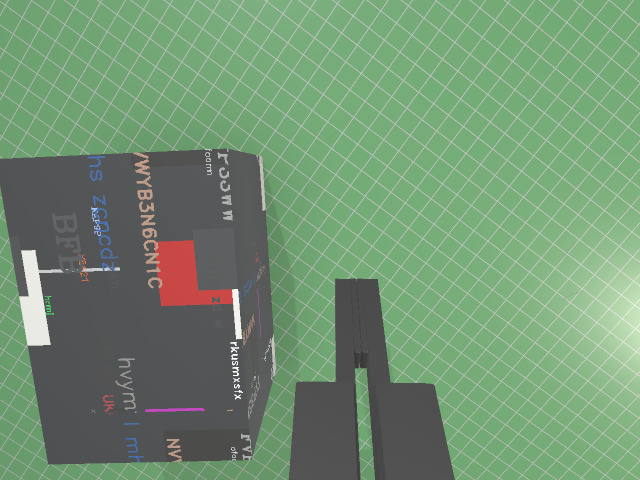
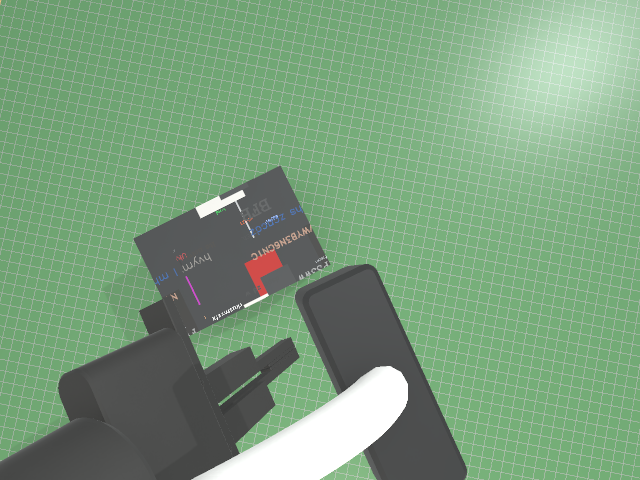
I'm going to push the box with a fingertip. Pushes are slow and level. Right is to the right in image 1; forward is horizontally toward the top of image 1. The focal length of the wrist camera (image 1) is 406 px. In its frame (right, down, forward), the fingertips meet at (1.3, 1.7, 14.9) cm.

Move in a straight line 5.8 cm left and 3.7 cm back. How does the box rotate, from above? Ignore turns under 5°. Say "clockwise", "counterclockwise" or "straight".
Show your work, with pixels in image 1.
The push goes from (355, 286) to (202, 376).
In image 1, it goes mostly left.
The center of mass is at (169, 289). Projected to the push's height, it's at (151, 303).
The push's line passes below the center of mass.
Pushing left, below the center of mass, turns it clockwise.
Answer: clockwise
